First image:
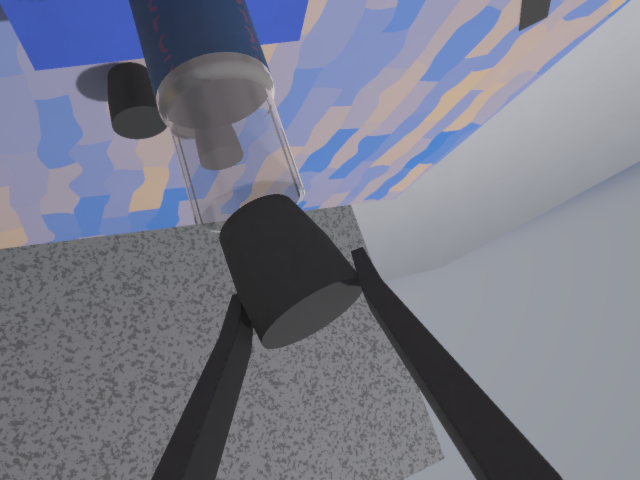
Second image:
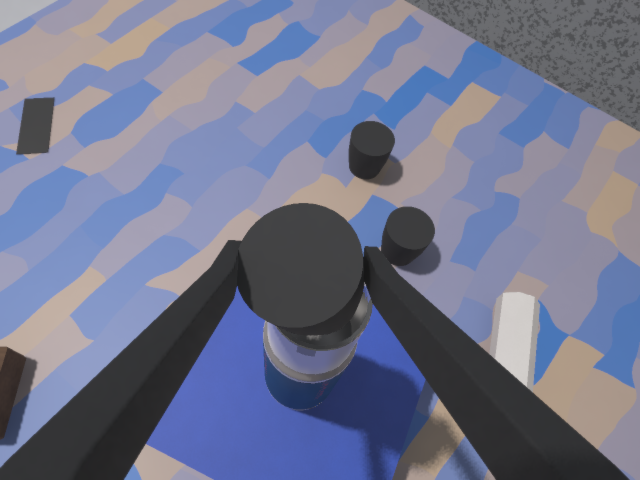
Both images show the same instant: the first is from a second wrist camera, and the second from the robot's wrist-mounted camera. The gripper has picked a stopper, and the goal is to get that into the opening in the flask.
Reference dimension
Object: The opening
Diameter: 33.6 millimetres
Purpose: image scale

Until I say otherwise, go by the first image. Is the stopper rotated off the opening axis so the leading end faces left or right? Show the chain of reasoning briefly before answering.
Leading end at (257, 223)
30 mm back along its center line: (304, 298)
If it were straight, that would be at (284, 311)
The difference has a component of 22.1 px right
At about 3.32 px/mm, that's 22.1 / 3.32 = 6.7 mm
Its rear end leans asin(6.7 / 30) = 13° that way, so its leading end points left
Answer: left
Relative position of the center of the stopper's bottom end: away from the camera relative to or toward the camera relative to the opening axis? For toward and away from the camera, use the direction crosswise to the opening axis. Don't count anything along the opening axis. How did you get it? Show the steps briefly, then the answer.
The first image: leading end at (257, 223), opening at (251, 209)
The second image: leading end at (319, 295), opening at (320, 298)
Let g be the gap along the axis, d the offset away from the first image's camera, and s the offset to the right in the first image
s ≈ 0.5 mm
In the first image it looks 5.0 mm out along the axis: 0.93 g + 0.38 d = 5.0
In the second image it looks 0.8 mm out along the axis: 0.37 g + 0.93 d - 0.02 s = 0.8
Solving: g = 6.0 mm, d = -1.5 mm
Answer: toward
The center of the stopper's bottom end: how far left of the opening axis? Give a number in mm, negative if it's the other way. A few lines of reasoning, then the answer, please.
Leading end at (257, 223), opening at (251, 209)
Gap along the axis ≈ 6.0 mm
Pushed straight in, it lands at (252, 207)
Its miss has a component of 1.6 px right
Scale that way ≈ 3.07 px/mm
Offset = 1.6 / 3.07 = 0.5 mm
Answer: -0.5
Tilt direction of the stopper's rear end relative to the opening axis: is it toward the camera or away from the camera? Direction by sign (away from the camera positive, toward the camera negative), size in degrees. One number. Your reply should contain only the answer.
-10
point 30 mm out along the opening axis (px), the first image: (277, 294)
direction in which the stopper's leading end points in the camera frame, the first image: [-0.51, -0.76, 0.39]
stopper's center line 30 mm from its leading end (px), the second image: (302, 269)
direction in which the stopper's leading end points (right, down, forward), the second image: [0.18, 0.33, 0.93]
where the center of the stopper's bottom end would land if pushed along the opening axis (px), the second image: (318, 301)
